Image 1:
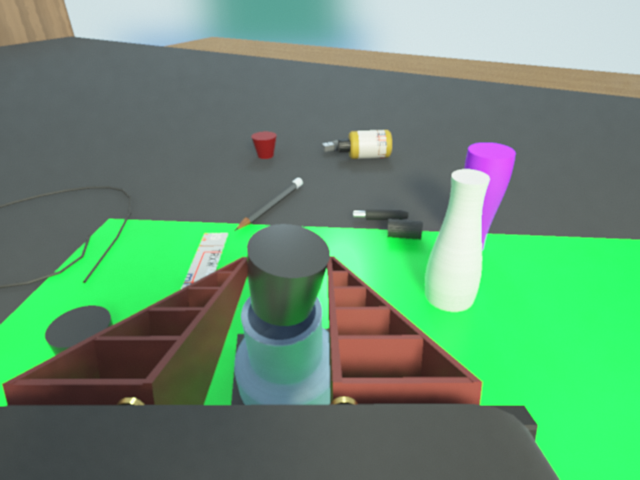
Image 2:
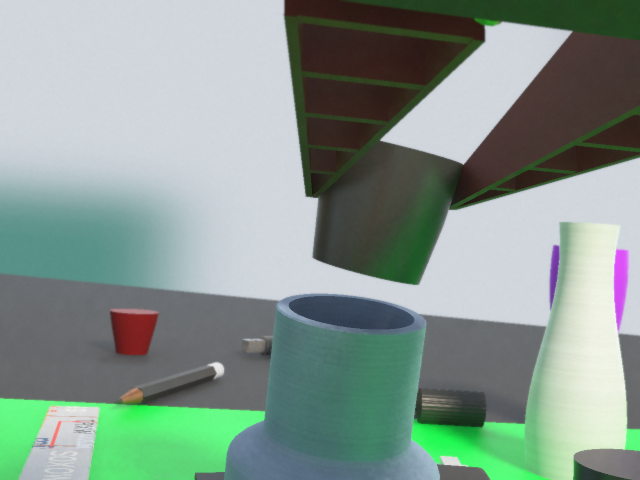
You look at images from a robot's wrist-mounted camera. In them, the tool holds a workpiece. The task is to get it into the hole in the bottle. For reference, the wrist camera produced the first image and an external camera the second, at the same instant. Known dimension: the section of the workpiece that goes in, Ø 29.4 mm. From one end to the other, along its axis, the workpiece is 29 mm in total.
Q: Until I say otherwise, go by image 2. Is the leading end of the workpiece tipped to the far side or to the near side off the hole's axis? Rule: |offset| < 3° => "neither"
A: near side

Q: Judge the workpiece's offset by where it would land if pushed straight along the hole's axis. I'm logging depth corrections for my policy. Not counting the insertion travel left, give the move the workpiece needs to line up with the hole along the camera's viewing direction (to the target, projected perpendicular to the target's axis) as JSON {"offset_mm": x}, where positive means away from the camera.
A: {"offset_mm": 3.6}

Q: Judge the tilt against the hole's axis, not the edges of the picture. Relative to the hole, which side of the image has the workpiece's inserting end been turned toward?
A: Left

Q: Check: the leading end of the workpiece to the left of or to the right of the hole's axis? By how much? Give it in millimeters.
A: 2.1 mm right

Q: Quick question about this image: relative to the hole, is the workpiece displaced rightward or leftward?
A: It's displaced rightward.
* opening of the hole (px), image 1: [281, 311]
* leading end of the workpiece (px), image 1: [282, 302]
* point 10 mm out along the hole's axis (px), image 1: [280, 296]
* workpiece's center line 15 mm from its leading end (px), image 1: [285, 275]
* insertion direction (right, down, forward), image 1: [0.00, 0.74, 0.67]
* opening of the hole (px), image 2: [351, 311]
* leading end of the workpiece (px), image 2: [365, 270]
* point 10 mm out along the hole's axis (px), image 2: [356, 270]
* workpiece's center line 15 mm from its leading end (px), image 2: [381, 206]
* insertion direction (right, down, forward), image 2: [-0.11, 0.98, 0.16]
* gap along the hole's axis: 10.9 mm
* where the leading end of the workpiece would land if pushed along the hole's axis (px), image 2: [360, 316]
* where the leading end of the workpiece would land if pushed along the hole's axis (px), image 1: [283, 318]

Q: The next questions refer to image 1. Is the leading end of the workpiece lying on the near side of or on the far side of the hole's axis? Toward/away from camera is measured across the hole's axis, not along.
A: near side

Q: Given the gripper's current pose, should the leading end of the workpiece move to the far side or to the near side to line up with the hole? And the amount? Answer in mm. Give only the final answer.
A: 4.2 mm to the far side
